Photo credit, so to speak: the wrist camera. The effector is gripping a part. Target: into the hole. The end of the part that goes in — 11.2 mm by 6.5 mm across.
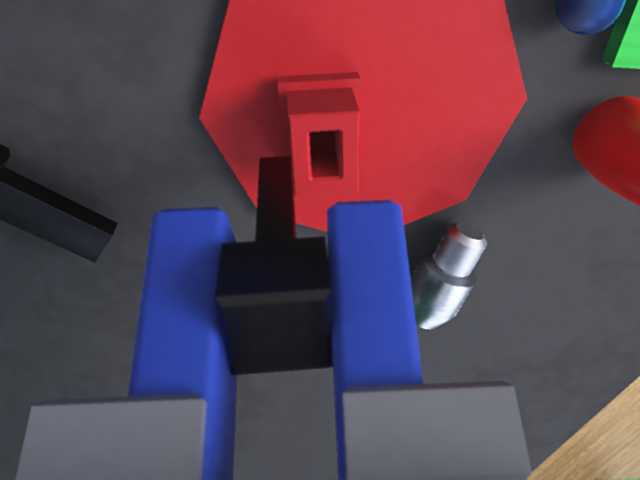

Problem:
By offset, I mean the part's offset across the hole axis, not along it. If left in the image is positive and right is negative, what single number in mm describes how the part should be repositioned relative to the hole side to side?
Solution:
-10.8 mm
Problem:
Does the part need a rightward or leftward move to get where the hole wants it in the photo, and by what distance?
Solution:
Rightward, 10.8 mm
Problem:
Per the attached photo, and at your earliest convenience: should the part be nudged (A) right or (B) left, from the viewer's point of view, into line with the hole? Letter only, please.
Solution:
A
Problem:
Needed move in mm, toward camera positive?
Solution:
-0.7 mm
